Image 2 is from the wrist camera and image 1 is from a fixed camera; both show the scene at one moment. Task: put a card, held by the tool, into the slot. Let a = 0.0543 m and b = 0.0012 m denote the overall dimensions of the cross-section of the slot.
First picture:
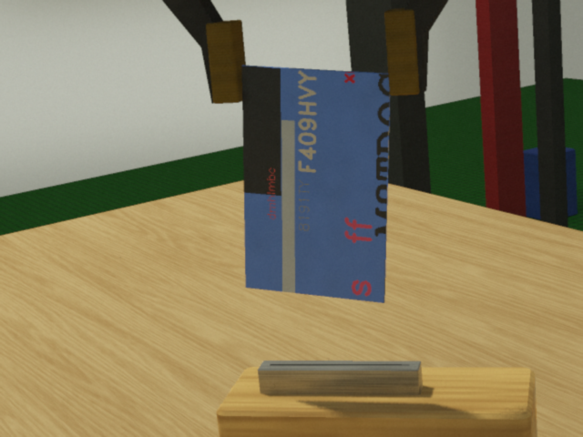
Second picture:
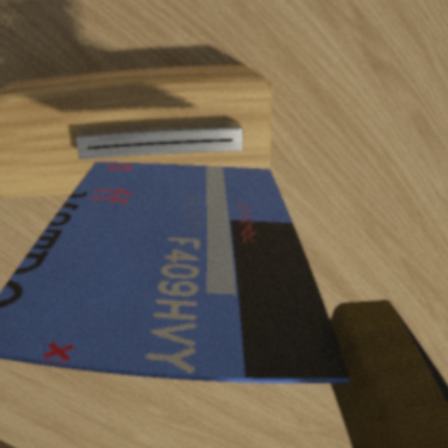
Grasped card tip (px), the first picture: (314, 295)
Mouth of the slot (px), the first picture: (338, 364)
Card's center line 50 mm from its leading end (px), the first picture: (314, 167)
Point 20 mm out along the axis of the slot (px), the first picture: (334, 315)
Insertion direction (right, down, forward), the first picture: [0.09, 0.96, 0.26]
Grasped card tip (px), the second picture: (182, 165)
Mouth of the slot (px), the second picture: (160, 143)
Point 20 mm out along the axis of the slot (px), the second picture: (160, 161)
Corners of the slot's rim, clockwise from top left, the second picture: (90, 146), (230, 138), (230, 141), (90, 149)
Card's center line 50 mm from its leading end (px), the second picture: (169, 243)
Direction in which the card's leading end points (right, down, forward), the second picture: [0.11, -0.44, 0.89]
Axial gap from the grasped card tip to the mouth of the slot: 29 mm
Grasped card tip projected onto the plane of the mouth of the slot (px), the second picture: (177, 137)
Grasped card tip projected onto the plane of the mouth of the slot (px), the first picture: (320, 366)
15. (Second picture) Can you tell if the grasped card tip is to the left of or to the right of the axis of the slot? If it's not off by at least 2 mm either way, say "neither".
Right
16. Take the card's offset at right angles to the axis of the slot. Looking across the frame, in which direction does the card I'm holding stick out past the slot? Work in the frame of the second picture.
To the right.
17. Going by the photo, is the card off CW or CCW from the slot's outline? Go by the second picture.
It's off 3° CW.
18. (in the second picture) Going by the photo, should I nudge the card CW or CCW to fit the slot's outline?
Nudge it 3° CCW.
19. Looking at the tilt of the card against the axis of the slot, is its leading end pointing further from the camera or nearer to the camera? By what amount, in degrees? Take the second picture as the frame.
Further, 3 degrees
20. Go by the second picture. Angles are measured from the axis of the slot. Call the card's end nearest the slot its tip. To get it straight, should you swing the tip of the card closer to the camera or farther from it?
closer
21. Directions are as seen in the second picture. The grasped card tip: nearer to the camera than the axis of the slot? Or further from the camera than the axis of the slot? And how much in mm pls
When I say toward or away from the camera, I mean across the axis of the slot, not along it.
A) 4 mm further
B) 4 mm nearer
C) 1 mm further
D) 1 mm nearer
D
